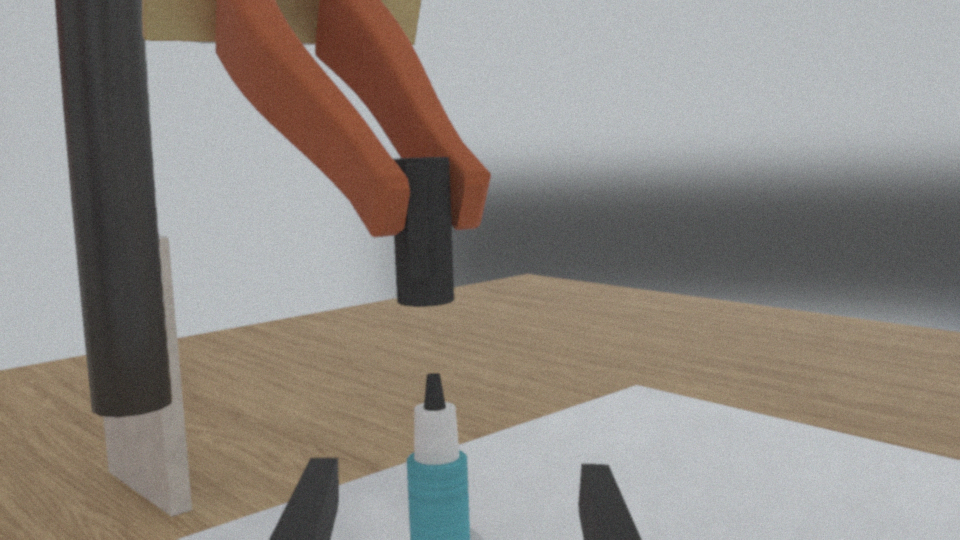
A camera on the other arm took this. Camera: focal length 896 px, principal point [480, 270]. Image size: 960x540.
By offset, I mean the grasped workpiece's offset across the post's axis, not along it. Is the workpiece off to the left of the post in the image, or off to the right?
It's off to the left.
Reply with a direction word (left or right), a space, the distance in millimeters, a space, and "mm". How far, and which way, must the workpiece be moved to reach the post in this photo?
right 1.1 mm
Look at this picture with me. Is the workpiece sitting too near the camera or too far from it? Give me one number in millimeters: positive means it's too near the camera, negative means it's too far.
-2.5 mm
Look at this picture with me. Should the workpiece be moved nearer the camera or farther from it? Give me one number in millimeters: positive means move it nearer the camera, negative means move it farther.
+2.5 mm
